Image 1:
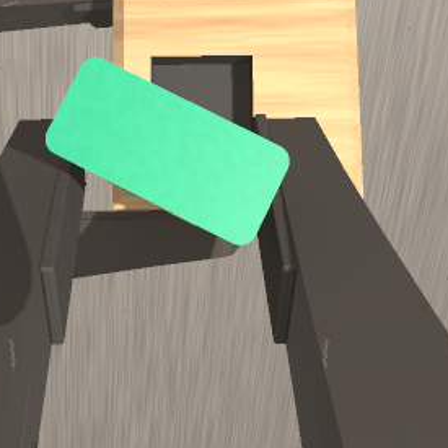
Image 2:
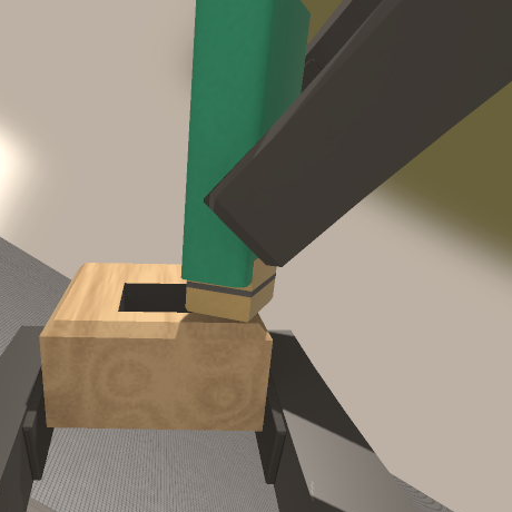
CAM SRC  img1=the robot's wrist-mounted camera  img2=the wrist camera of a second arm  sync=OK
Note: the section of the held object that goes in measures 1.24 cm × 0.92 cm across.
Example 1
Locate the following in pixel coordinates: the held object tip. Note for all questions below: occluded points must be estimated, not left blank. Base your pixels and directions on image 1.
x=167, y=173

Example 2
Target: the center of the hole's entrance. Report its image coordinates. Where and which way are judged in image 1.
x=201, y=94

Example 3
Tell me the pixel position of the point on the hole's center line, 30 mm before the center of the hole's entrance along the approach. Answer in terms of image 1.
x=205, y=38

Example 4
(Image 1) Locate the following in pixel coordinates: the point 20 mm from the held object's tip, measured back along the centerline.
x=167, y=164

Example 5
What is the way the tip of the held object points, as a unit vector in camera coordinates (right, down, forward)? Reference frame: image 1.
[0.01, 0.11, 0.99]

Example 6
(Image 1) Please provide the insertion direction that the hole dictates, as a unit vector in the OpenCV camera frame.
[0.05, 0.13, 0.99]

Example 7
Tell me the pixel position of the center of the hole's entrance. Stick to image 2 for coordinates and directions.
x=156, y=296

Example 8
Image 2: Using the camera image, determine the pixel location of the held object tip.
x=230, y=305

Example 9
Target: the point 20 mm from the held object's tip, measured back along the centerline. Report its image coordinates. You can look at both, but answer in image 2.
x=244, y=162

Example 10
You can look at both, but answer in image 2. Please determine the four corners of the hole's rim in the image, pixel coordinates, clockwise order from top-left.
x=124, y=282, x=188, y=284, x=194, y=312, x=117, y=311

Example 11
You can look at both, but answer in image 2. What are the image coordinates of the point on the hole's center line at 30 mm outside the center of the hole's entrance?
x=159, y=82

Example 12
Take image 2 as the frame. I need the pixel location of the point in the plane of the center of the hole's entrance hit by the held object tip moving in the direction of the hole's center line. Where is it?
x=230, y=308

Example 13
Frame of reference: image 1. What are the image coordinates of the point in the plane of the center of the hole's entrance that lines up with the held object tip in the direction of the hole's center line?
x=167, y=174

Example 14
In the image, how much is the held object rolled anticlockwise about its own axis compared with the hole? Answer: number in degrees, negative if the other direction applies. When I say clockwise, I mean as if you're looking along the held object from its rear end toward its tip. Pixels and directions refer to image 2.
-27

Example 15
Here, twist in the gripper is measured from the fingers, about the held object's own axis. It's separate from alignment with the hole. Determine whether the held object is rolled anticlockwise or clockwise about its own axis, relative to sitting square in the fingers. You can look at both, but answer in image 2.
Clockwise

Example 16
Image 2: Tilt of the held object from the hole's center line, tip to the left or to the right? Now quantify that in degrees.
1 degree left

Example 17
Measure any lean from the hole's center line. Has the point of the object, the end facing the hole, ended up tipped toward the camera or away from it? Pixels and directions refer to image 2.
Toward the camera

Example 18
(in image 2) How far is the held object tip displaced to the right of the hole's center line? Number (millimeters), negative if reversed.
+11

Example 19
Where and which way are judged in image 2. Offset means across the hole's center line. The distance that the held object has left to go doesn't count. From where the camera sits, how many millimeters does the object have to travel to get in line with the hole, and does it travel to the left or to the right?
11 mm, to the left

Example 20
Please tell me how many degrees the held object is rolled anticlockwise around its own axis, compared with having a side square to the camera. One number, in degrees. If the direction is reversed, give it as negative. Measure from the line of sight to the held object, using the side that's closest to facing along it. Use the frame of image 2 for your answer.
-18

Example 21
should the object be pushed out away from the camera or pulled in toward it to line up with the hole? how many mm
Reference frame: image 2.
pushed out away from the camera, 4 mm

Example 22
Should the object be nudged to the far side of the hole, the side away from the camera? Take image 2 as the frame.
Yes

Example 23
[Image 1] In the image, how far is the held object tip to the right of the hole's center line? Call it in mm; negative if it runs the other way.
-5
